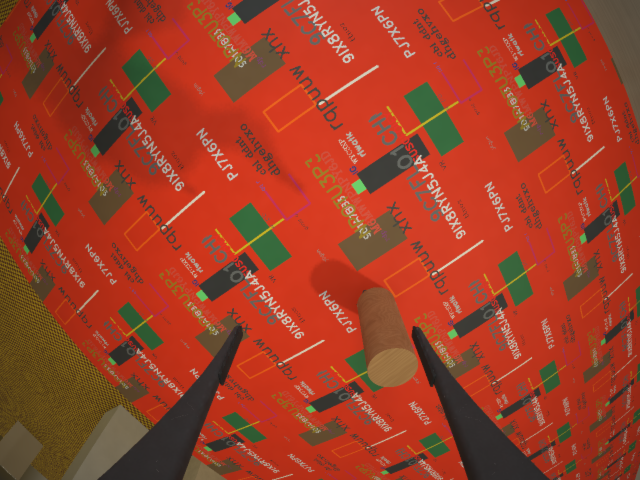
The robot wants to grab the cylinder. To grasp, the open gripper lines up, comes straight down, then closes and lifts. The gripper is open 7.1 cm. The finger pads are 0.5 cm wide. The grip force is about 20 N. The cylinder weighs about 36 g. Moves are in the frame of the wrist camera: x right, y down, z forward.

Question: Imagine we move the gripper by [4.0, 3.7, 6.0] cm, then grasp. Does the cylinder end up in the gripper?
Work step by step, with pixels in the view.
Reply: Open fingertips: [331, 362] and [442, 357]
Their height above the table: 7.2 cm
Way in: clear.
The fingers overlap it by 0.9 cm from their tips.
Width at the pads: 3.0 cm
Once gripped, the pads press on it head-on.
Weight: about 36 g
Center of mass: [383, 331], 0.2 cm horizontally from the middle of where it's gripped
The pads can hold that.
Answer: Yes

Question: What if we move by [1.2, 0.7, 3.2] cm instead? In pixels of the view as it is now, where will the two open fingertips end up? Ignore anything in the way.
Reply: [280, 327] and [417, 326]

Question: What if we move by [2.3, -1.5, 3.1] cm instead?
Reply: [300, 285] and [438, 283]

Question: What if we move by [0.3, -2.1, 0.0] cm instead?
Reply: [246, 281] and [419, 281]

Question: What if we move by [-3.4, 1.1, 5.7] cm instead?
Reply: [210, 320] and [327, 324]
